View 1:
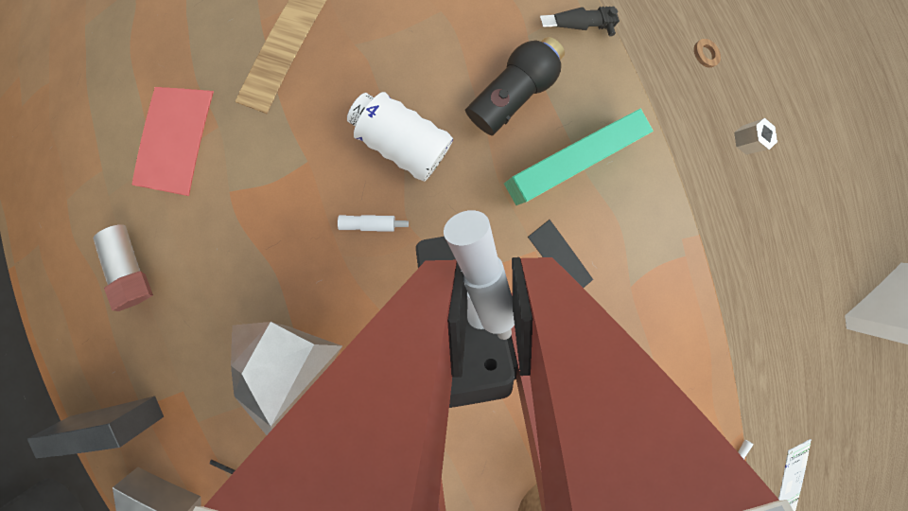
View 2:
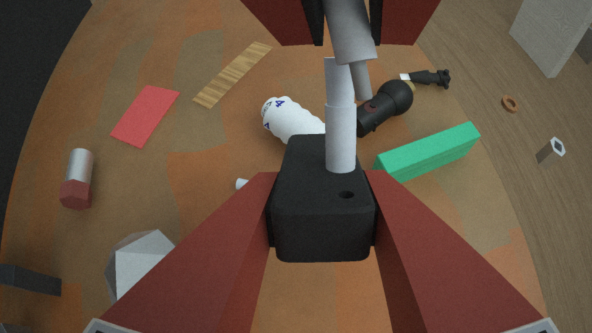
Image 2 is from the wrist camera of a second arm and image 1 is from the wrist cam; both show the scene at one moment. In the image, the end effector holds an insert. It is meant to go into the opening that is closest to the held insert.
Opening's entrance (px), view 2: (346, 194)
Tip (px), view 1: (504, 334)
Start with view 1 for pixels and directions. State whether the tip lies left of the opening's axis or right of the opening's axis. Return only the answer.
Right
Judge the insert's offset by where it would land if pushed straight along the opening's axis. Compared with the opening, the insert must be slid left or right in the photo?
Left
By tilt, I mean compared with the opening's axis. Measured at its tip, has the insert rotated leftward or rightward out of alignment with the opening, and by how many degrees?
Rightward, 11°
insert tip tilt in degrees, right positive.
11
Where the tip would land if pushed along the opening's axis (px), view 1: (503, 365)
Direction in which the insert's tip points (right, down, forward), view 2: [0.22, 0.94, 0.27]
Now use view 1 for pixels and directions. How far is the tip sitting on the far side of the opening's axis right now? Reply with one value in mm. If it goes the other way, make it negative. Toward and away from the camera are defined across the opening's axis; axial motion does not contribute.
0
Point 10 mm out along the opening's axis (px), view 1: (490, 352)
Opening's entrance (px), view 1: (490, 364)
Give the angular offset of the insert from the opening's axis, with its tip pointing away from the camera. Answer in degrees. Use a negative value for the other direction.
-5
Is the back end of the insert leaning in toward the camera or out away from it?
away
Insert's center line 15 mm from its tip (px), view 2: (350, 32)
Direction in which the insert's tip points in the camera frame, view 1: [0.27, 0.63, 0.73]
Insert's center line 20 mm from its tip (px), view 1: (489, 290)
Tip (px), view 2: (364, 99)
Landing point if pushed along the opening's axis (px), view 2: (361, 196)
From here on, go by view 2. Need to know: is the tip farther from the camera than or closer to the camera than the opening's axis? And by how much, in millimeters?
1 mm closer
